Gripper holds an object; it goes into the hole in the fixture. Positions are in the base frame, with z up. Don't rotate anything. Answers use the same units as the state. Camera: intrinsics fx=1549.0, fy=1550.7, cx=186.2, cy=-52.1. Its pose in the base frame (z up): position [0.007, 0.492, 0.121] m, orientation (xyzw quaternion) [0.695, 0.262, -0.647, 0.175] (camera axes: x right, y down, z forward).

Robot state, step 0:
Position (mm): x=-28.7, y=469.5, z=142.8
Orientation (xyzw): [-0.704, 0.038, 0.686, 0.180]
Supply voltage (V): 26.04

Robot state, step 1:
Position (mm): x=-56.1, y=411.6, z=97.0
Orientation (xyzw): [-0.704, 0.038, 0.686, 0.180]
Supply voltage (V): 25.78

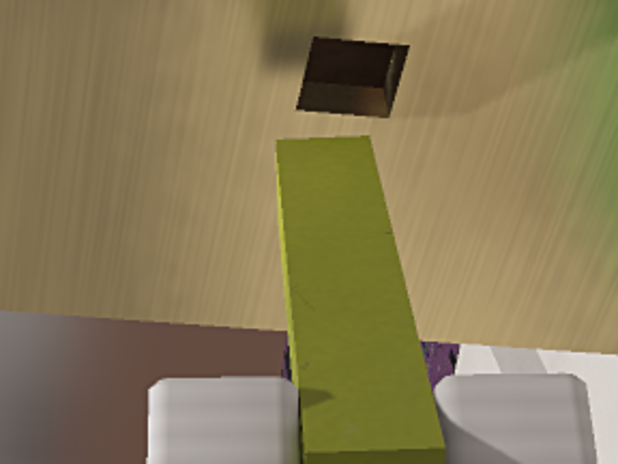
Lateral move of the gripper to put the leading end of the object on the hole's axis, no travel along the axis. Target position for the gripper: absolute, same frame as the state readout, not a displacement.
x=-56.1, y=416.0, z=94.4
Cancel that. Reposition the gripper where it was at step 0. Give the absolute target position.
x=-28.7, y=469.5, z=142.8
